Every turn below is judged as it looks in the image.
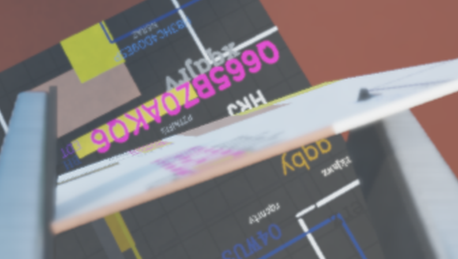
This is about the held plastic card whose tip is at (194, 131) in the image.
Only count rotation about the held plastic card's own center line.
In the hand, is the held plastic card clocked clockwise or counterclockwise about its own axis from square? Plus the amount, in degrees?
counterclockwise, 19 degrees

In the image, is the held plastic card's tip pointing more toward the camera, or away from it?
away

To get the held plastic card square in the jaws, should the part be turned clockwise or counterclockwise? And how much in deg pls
clockwise, 19 degrees
